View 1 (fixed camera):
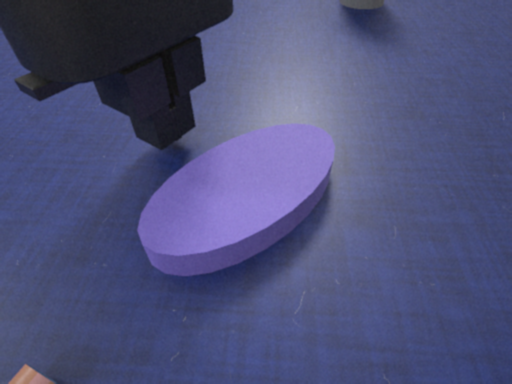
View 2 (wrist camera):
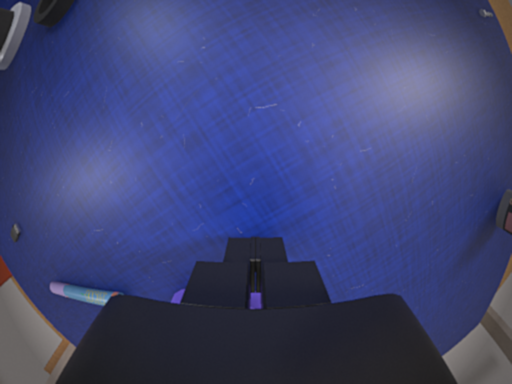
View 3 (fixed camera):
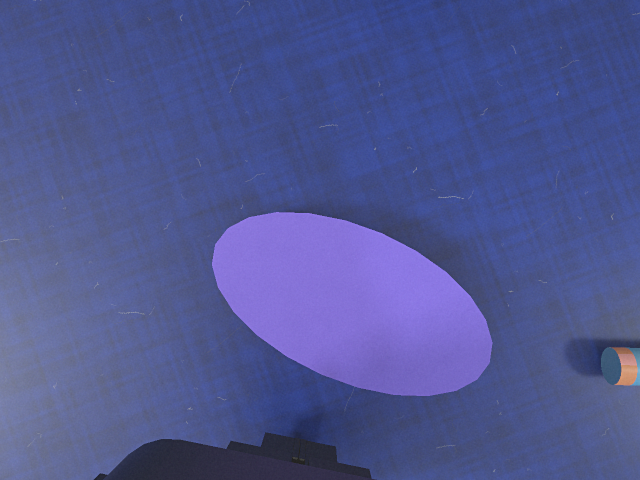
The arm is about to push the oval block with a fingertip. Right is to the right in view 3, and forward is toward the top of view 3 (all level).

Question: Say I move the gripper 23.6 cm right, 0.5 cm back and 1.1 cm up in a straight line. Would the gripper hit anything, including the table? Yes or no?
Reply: No
